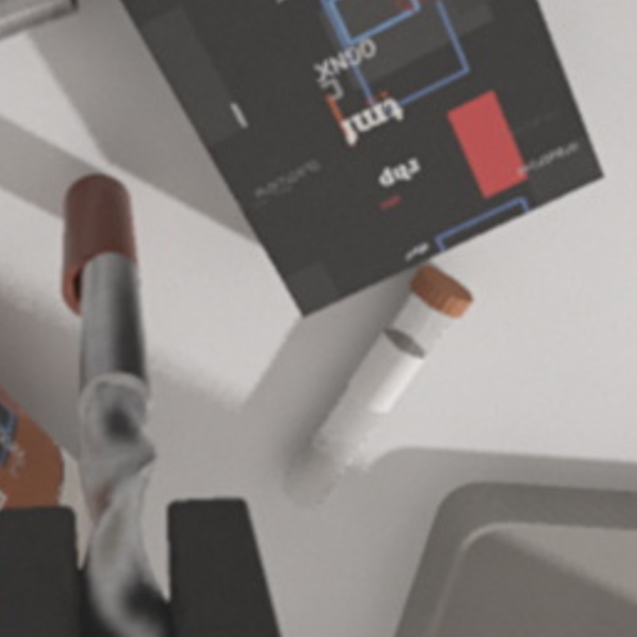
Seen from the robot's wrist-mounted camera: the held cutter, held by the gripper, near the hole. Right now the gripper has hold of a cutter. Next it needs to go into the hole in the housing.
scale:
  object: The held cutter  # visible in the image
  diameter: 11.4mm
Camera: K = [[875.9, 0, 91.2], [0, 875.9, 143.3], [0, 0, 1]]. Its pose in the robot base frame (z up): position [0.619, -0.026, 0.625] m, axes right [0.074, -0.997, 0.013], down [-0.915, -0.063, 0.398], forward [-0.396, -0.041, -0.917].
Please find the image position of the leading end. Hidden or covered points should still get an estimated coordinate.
(110, 277)

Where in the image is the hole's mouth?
(101, 288)

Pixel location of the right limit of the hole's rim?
(131, 286)

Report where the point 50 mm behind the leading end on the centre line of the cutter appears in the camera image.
(117, 436)

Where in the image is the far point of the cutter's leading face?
(111, 297)

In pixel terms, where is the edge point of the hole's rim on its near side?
(99, 262)

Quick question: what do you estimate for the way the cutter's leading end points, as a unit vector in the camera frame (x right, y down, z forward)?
[0.00, -0.31, 0.95]

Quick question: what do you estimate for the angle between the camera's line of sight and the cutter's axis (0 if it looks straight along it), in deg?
26.9°

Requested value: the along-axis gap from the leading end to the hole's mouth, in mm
4.0 mm

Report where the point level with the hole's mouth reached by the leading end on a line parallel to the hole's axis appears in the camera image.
(109, 266)

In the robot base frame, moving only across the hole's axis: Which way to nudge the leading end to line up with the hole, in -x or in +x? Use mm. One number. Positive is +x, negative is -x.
-5.3

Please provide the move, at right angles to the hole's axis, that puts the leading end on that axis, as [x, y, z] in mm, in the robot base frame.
[-5.3, 1.4, 0.0]

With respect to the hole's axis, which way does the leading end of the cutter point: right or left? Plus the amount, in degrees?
Right, 0.5°

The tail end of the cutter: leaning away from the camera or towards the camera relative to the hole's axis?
Towards

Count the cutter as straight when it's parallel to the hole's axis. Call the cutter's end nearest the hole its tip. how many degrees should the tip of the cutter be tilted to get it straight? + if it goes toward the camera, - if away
+5.3°

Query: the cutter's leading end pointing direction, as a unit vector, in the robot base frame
[-0.09, -0.02, -1.00]

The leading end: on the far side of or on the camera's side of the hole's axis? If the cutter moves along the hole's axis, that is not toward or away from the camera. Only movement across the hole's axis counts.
Camera's side

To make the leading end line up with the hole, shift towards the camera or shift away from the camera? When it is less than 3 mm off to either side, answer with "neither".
Away

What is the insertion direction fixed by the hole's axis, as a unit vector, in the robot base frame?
[0.00, 0.00, -1.00]
